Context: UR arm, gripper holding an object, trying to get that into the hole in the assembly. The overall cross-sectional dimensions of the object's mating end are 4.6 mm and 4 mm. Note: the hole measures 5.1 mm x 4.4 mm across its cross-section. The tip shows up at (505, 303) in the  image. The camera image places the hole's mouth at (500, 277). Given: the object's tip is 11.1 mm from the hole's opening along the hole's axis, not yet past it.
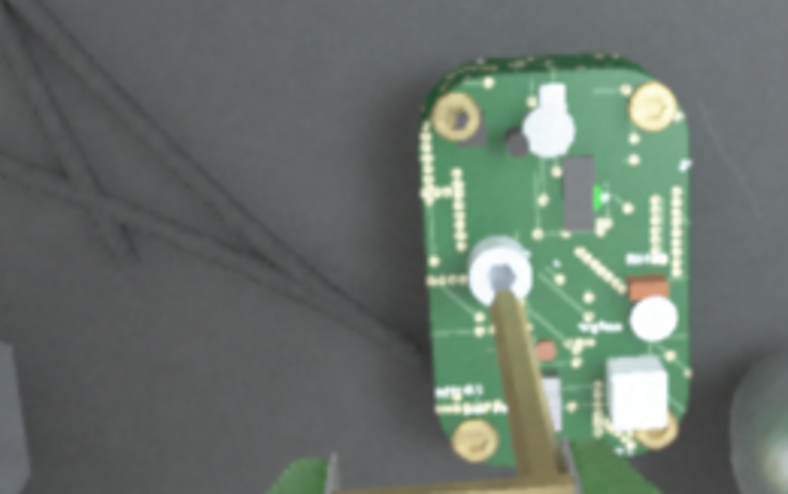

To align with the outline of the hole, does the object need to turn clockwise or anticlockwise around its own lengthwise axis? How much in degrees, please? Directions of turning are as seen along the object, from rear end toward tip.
0 deg
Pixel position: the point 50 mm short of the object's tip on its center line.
(541, 471)
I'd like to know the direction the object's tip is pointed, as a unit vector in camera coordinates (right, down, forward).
[-0.09, -0.31, 0.95]
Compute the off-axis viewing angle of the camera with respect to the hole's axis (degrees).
18 deg
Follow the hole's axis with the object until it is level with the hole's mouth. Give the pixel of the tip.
(500, 277)
